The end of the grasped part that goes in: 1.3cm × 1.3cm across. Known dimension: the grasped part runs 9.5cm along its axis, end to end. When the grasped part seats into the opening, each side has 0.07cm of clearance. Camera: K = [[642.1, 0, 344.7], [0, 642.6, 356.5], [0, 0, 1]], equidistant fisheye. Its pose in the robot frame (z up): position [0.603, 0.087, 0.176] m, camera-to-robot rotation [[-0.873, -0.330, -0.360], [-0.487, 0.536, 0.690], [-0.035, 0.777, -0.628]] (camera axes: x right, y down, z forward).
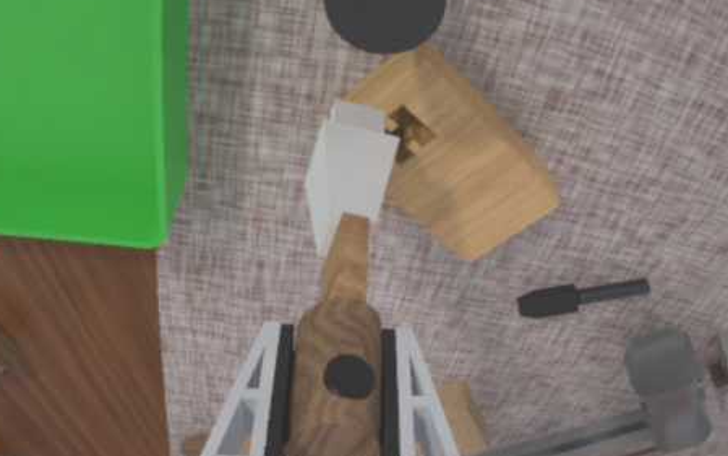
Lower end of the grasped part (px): (353, 123)
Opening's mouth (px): (401, 137)
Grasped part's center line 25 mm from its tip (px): (349, 181)
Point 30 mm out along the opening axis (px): (405, 199)
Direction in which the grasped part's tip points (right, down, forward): [0.05, -0.81, 0.58]
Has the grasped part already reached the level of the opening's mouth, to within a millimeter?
No
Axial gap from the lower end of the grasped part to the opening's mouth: 9.2 mm
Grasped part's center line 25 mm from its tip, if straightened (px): (350, 176)
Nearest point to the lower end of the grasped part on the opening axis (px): (402, 154)
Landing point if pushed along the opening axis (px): (354, 106)
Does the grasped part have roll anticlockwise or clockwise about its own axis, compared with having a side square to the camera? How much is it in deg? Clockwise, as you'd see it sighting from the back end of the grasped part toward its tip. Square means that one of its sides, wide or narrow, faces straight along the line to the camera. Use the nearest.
12.4° clockwise
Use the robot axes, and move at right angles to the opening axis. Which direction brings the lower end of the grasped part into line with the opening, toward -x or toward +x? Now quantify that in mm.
16.5 mm -x
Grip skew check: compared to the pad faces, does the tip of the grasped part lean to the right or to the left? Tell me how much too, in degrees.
1.0° right
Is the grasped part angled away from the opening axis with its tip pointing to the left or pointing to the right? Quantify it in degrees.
0.8° right
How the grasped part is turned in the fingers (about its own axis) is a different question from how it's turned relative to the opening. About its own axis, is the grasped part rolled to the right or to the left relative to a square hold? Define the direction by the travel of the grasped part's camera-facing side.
Right
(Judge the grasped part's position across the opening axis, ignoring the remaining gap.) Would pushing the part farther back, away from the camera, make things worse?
No
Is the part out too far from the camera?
No
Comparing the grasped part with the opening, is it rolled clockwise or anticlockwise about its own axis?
Anticlockwise
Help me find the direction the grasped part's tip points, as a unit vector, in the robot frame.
[0.02, -0.06, -1.00]
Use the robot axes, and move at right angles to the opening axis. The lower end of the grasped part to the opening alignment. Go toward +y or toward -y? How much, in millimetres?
1.8 mm +y
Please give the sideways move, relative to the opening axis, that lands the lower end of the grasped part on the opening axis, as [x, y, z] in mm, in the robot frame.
[-16.5, 1.8, 0.0]
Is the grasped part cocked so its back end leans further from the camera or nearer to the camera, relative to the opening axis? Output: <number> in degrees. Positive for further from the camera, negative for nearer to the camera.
3.6
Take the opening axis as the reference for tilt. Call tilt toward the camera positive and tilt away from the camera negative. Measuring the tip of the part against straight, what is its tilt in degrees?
+3.6°
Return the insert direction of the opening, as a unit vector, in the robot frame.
[0.00, 0.00, -1.00]
